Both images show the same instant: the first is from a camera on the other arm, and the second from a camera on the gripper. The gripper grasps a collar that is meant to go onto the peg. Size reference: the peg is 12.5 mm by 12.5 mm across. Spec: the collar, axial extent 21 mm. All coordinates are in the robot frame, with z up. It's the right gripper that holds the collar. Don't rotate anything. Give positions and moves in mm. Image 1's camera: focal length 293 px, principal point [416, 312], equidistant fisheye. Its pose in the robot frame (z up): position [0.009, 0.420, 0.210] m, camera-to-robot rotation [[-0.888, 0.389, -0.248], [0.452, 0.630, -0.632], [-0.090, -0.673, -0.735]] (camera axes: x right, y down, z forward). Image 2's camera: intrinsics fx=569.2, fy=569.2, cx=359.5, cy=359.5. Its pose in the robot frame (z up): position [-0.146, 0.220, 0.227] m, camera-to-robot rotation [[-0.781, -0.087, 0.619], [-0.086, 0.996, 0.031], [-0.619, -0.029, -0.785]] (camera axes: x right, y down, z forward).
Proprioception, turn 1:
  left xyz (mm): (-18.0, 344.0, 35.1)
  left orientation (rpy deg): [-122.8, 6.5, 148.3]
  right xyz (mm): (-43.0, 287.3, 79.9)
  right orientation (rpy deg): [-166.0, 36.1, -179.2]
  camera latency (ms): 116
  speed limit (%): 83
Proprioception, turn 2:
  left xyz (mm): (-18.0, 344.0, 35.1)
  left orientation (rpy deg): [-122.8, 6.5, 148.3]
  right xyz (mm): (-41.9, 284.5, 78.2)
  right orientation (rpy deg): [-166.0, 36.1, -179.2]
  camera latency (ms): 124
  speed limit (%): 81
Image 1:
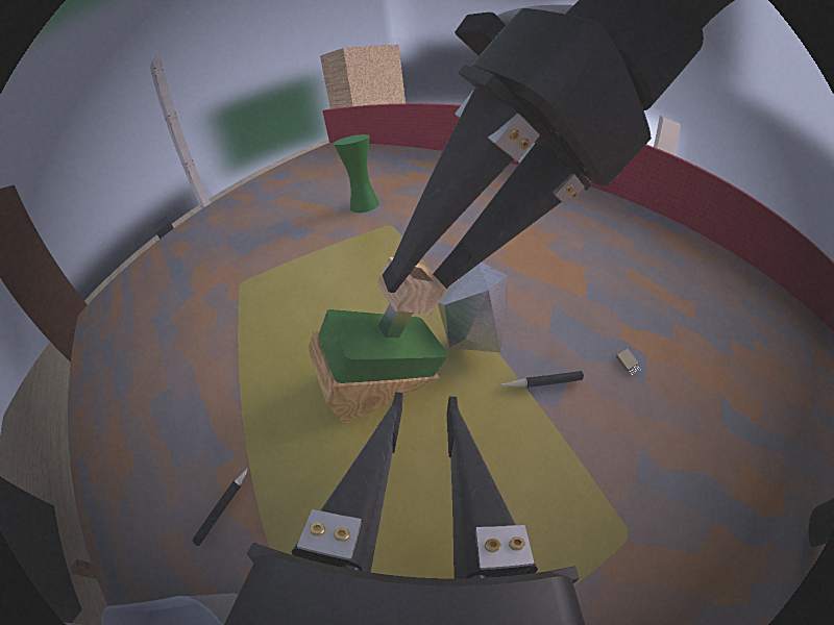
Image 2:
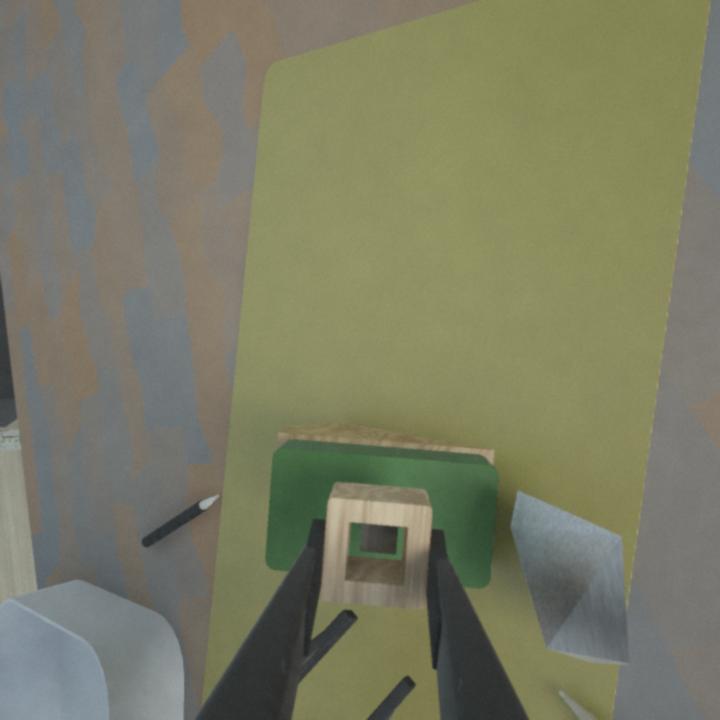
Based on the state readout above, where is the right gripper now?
(-41.9, 284.5, 78.2)
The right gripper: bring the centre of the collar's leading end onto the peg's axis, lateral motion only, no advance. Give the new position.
(-42.7, 285.9, 77.7)
